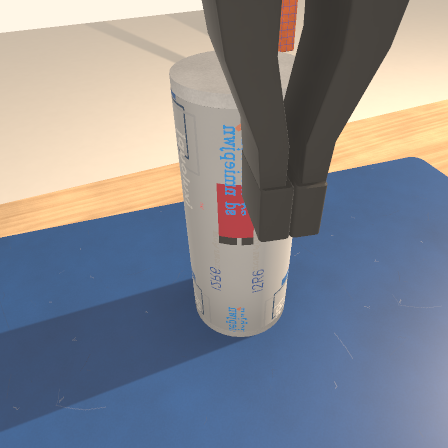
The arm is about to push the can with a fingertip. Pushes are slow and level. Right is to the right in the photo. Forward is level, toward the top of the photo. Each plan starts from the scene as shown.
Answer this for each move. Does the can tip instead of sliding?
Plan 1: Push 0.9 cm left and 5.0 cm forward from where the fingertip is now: Yes
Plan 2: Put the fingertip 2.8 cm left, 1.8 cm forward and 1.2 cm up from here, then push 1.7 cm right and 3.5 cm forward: Yes
